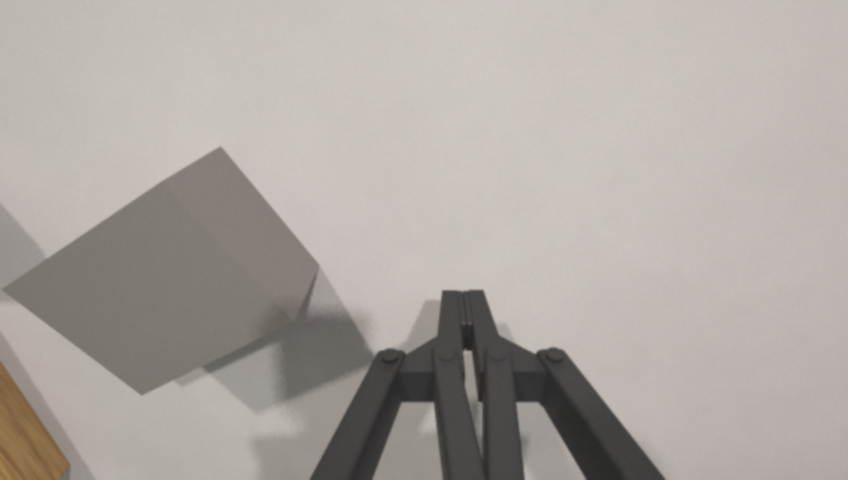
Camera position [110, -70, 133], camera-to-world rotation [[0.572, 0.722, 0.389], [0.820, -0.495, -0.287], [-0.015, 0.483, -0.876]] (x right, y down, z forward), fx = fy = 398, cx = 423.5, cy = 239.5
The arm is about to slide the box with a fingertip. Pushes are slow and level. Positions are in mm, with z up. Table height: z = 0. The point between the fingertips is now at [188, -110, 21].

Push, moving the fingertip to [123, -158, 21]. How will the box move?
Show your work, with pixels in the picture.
The push goes from [462, 303] to [226, 237].
In the picture, it goes mostly left.
The center of mass is at [179, 275]. Projected to the push's height, it's at [172, 283].
The push's line passes above the center of mass.
Pushing left, above the center of mass, turns it counterclockwise.
Answer: It slides, and turns counterclockwise by about 15° (seen from above).
